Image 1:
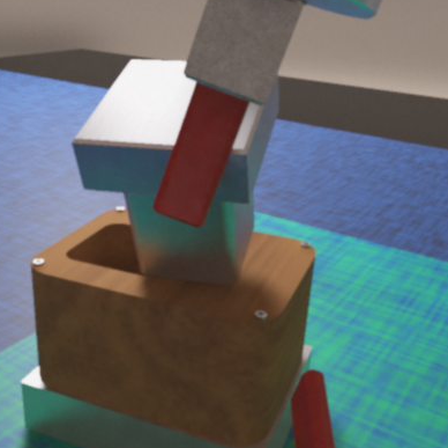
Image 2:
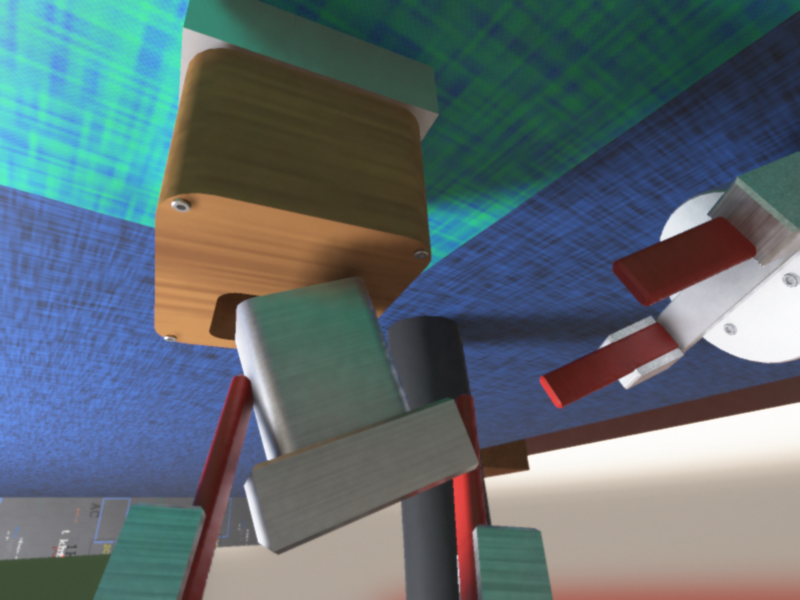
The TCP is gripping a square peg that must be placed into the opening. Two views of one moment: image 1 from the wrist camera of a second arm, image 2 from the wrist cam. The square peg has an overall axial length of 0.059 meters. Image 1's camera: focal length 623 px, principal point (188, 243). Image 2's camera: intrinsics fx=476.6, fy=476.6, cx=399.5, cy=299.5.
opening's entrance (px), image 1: (132, 247)
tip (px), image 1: (198, 244)
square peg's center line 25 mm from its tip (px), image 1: (191, 190)
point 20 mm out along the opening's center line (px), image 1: (132, 198)
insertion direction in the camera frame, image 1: [-0.03, 0.91, 0.40]
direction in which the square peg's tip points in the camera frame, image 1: [0.10, 0.75, 0.66]
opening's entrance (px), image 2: (272, 323)
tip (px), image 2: (297, 311)
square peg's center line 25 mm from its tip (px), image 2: (321, 389)
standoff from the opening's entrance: 7.8 mm
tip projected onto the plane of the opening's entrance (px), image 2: (298, 289)
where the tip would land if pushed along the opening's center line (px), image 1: (197, 264)
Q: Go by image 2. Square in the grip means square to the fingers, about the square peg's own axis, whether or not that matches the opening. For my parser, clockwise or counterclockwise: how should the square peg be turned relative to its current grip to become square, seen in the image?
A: counterclockwise
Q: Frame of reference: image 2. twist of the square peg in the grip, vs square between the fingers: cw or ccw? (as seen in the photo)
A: cw
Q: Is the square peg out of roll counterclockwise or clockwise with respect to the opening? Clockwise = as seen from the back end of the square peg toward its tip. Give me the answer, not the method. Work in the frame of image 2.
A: counterclockwise
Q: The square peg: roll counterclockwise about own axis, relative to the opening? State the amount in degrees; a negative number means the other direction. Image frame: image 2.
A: 7
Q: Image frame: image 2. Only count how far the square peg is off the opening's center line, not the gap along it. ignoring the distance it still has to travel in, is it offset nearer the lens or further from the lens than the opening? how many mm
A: nearer the lens, 27.6 mm
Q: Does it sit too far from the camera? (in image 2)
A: No.
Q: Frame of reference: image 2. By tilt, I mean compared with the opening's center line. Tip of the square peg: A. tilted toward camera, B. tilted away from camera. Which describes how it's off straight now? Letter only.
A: A
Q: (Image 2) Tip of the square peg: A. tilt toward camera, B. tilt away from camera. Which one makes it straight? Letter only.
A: B
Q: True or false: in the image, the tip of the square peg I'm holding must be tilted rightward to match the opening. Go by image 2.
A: True
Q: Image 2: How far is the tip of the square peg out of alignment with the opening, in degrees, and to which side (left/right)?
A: 19 degrees, left
